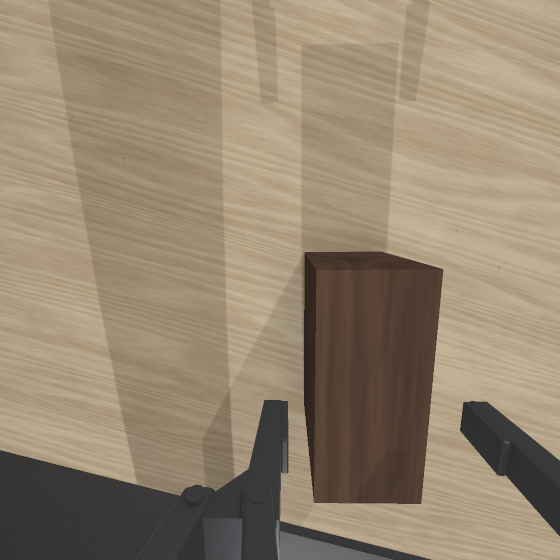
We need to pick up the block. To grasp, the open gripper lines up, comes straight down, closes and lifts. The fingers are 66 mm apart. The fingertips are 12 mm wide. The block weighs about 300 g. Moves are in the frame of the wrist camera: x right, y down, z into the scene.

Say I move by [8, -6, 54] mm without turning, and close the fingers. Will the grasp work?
Yes
